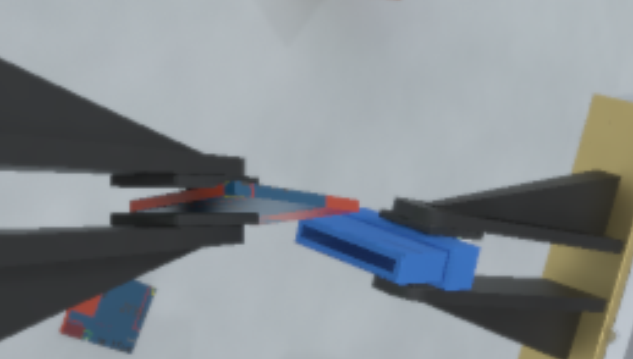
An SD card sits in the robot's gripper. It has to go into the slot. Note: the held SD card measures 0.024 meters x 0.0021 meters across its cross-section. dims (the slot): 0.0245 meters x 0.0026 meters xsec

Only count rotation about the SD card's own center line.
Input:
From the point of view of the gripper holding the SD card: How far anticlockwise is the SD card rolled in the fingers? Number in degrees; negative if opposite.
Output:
7.0

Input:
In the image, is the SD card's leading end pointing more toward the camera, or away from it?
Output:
away

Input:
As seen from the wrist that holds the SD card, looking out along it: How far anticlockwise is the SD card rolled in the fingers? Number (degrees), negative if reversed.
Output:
7.0
